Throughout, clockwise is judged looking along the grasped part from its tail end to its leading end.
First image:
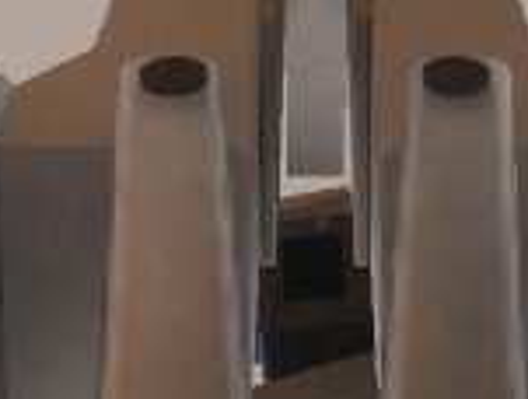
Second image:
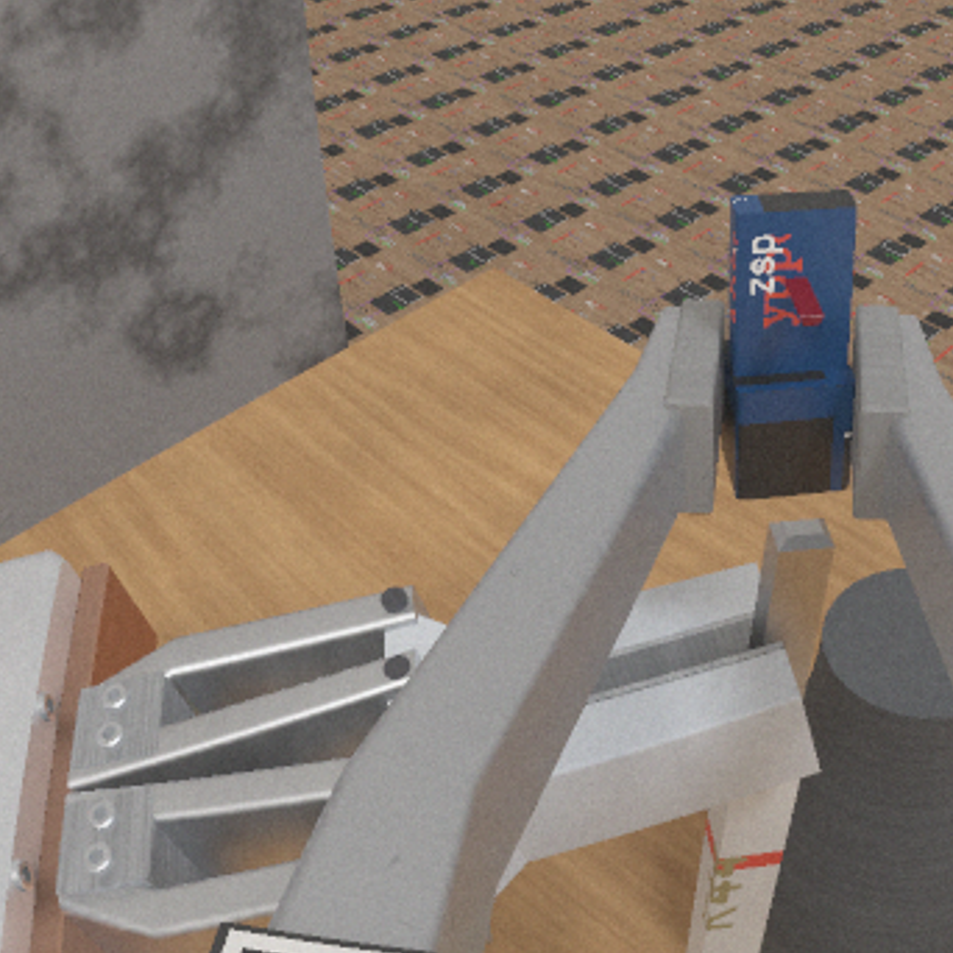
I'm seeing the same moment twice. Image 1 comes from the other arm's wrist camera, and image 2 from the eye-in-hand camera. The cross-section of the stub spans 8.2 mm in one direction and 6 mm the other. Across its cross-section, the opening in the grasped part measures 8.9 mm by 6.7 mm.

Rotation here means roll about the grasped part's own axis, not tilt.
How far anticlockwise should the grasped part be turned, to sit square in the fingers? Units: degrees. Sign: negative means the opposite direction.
-13
